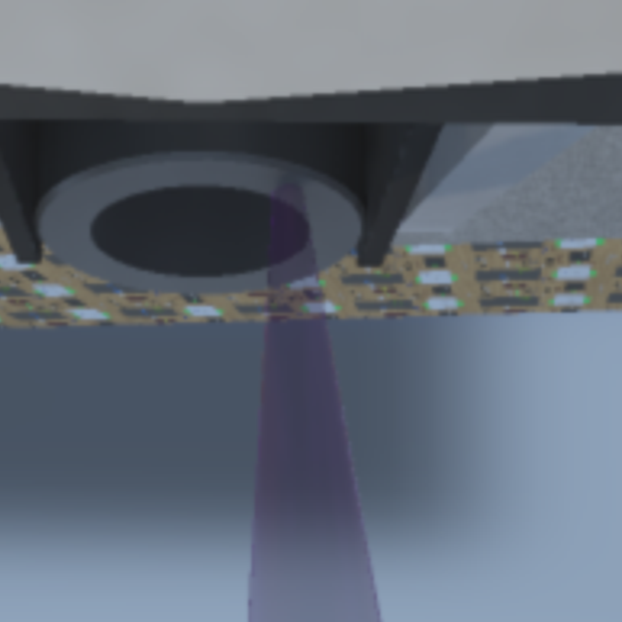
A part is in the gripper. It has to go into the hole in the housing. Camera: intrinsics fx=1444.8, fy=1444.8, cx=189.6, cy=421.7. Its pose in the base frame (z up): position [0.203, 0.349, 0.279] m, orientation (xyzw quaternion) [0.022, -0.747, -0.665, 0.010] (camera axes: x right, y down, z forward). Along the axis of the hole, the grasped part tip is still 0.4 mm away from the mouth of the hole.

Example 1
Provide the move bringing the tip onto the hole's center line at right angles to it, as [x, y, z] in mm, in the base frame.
[5.1, 7.8, 1.4]
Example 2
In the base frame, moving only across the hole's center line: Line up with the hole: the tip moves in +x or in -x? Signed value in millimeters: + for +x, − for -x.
+5.1
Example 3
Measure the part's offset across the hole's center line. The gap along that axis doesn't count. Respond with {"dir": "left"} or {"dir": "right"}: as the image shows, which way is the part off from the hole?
{"dir": "right"}
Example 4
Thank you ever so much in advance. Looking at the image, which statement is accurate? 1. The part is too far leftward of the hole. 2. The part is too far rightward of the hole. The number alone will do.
2
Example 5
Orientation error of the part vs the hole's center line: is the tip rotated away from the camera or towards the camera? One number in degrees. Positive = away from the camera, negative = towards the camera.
-1
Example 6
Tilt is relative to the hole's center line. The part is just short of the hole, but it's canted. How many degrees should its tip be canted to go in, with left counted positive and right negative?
-2°
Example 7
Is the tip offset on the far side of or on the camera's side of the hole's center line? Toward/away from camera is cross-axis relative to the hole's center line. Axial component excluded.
Camera's side
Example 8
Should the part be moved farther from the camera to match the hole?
Yes
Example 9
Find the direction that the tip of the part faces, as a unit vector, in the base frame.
[0.04, 0.17, -0.98]
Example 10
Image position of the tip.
(287, 190)
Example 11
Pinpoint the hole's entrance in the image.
(200, 234)
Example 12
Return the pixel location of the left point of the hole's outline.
(90, 235)
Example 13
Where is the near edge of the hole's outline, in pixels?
(196, 185)
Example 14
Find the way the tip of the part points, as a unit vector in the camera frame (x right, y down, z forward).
[-0.04, -0.96, 0.28]
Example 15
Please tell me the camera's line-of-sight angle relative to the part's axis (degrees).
65
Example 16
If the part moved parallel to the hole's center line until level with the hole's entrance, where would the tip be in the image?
(287, 184)
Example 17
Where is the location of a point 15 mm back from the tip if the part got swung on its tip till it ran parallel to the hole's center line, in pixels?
(291, 419)
